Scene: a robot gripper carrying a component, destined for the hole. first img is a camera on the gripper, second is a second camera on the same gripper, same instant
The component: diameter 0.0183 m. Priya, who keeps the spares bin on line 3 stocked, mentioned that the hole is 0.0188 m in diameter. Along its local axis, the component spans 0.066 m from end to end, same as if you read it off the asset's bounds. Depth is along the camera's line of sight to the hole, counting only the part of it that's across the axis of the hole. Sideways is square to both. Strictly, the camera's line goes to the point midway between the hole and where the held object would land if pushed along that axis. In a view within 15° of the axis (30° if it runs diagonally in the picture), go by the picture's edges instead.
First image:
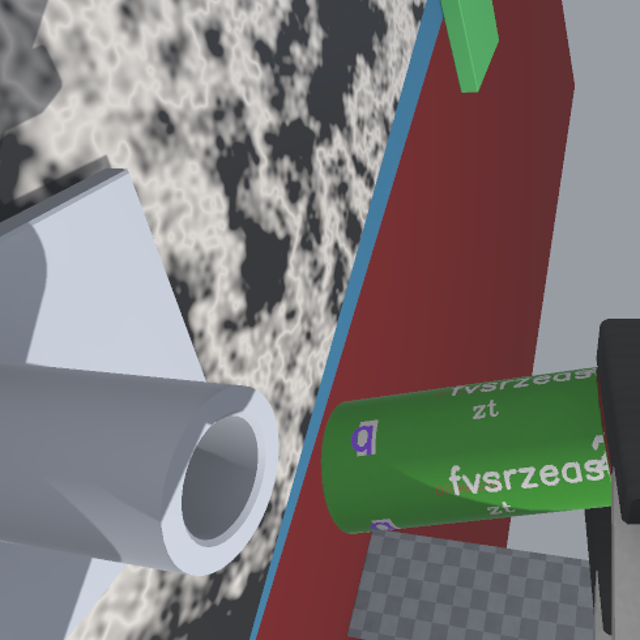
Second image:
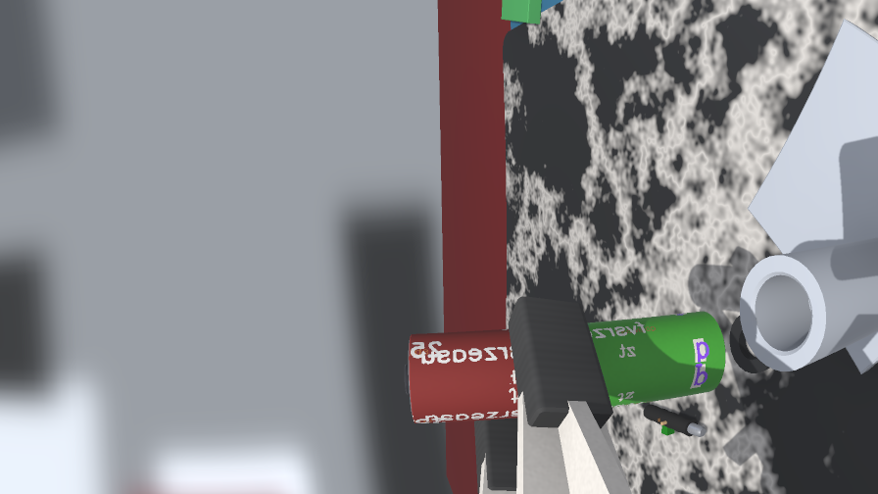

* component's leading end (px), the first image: x=347, y=465
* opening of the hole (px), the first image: x=227, y=477
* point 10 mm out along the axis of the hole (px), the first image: x=283, y=484
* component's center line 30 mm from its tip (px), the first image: x=550, y=441
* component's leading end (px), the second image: x=705, y=351
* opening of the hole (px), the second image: x=779, y=314
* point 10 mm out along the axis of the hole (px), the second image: x=755, y=321
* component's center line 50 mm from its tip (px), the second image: x=486, y=375
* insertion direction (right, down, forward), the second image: [0.98, -0.08, 0.20]
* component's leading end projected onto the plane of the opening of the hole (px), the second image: x=766, y=333
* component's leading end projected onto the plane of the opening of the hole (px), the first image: x=212, y=449

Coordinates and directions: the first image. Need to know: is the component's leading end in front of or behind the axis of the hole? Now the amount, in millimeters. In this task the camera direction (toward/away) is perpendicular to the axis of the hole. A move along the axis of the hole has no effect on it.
in front, 5.7 mm

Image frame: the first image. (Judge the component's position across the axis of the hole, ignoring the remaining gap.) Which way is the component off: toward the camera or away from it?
Toward the camera, 5.7 mm.

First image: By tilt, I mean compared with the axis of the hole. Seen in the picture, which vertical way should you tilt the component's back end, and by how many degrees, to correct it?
Down, 13°

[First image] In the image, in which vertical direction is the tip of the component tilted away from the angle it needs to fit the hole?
Down

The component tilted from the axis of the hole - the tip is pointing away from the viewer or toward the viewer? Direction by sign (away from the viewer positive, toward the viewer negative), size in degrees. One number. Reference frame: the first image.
0

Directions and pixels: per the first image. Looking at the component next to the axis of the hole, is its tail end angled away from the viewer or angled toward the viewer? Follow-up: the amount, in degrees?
0°

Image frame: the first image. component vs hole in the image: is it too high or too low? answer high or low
high
